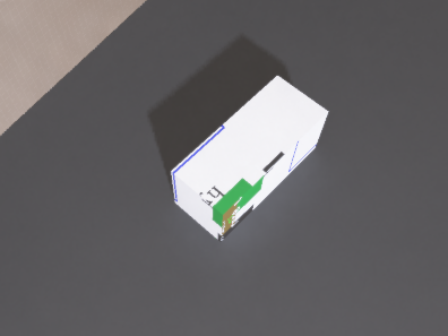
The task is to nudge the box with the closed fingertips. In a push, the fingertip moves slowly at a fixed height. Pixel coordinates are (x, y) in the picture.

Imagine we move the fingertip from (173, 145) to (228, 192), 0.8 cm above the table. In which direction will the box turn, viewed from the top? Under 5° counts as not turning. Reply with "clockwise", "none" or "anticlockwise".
anticlockwise
